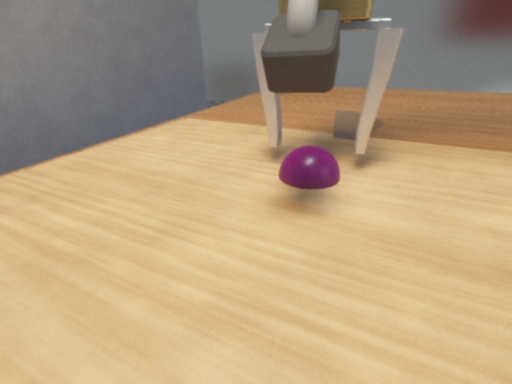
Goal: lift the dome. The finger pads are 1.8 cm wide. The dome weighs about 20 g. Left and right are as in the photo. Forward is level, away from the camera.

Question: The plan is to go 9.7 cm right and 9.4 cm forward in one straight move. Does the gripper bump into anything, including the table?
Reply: Yes
